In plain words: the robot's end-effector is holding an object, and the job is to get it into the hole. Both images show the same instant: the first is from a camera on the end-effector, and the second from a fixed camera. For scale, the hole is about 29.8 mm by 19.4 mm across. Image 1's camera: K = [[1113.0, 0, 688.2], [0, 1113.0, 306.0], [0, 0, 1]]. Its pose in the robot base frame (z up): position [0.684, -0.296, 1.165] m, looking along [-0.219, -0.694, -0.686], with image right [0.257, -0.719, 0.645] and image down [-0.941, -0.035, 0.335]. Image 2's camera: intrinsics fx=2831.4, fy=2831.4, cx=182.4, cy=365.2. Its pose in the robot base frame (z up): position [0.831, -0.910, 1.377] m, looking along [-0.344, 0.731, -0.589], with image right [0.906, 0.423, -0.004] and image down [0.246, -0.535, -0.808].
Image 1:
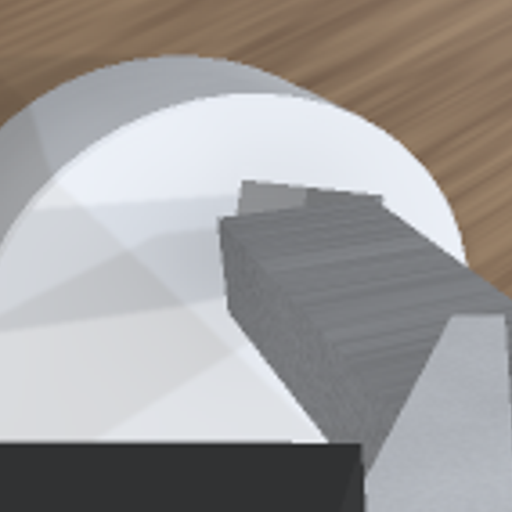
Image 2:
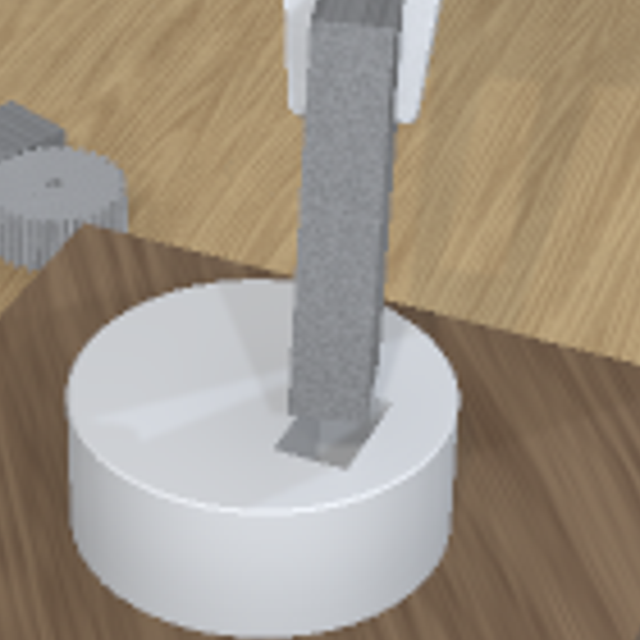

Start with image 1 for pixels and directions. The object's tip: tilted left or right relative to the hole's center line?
Right

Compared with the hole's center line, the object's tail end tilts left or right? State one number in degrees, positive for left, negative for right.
5

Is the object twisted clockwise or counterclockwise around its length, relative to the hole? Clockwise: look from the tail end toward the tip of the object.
Counterclockwise

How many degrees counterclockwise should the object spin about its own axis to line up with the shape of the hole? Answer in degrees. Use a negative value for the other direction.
-15

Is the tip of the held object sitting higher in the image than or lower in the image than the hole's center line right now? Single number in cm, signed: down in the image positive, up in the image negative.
0.0

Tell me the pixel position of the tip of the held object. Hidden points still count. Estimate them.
(301, 253)

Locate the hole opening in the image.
(307, 234)

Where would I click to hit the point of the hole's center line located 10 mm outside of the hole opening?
(328, 249)

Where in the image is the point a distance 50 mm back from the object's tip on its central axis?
(399, 347)

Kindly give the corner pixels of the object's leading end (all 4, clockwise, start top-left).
(217, 218), (372, 197), (377, 286), (228, 312)

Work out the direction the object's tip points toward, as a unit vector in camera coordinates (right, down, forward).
[-0.57, -0.34, 0.75]

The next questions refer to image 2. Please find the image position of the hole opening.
(333, 425)

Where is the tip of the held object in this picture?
(334, 388)

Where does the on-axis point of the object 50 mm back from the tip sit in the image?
(346, 207)

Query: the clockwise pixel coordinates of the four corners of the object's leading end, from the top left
(303, 354), (379, 362), (365, 423), (287, 415)

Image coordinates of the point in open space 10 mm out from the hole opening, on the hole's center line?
(334, 392)

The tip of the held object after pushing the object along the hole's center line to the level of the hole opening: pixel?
(333, 414)

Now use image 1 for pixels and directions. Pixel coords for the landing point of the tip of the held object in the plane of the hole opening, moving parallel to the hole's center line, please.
(285, 241)

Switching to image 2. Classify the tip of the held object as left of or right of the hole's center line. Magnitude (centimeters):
0.0 cm
